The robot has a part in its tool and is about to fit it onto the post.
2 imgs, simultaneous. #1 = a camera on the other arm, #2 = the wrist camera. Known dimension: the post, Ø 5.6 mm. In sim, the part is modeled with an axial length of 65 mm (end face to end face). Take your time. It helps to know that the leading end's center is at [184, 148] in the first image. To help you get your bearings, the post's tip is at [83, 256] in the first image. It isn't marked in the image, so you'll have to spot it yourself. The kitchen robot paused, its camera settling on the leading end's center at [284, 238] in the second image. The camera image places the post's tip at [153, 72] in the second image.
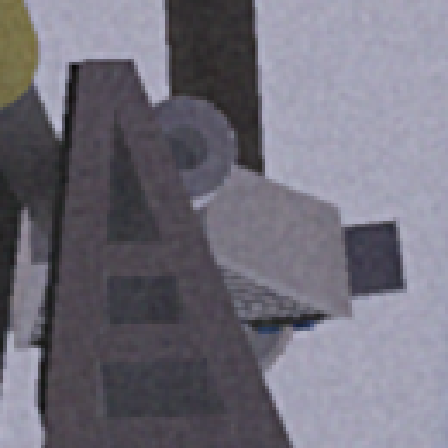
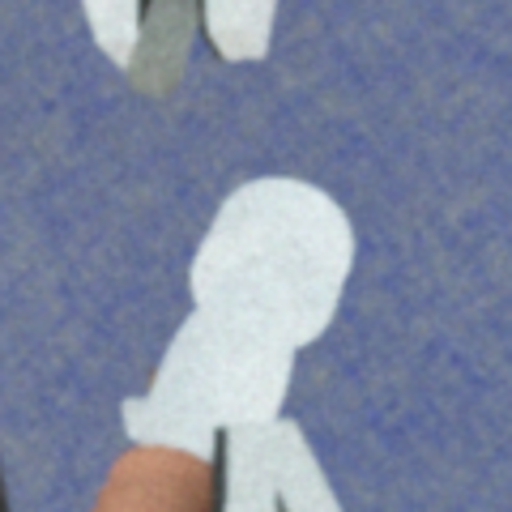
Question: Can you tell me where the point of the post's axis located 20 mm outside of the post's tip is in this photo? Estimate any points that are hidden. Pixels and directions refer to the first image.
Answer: [103, 293]
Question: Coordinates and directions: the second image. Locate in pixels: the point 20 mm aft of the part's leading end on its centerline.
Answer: [233, 357]
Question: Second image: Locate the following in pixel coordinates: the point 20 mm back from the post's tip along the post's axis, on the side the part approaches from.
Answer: [130, 142]
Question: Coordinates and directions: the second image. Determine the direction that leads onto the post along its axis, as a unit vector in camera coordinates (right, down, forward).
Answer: [0.04, -0.42, 0.91]
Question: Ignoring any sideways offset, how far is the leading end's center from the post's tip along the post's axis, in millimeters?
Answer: 8.4 mm
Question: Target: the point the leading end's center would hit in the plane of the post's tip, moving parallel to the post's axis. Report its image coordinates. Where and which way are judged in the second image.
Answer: [286, 204]
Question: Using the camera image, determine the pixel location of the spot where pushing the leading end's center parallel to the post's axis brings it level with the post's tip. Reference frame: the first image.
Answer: [180, 124]
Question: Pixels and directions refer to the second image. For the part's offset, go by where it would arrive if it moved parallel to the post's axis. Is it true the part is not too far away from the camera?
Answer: No
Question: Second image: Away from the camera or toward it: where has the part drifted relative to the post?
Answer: Away from it
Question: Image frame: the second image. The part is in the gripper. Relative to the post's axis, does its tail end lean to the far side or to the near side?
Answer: Far side
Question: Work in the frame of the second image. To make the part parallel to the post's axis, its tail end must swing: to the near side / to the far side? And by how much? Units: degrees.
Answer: 10° to the near side
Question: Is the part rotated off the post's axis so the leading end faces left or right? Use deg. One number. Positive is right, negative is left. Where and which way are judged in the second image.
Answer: 10
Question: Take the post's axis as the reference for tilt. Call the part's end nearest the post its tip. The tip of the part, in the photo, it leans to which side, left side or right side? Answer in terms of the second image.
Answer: right
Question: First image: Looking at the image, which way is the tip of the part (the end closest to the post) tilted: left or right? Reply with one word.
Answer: right
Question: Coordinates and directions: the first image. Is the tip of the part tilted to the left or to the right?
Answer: The tip is tilted to the right.
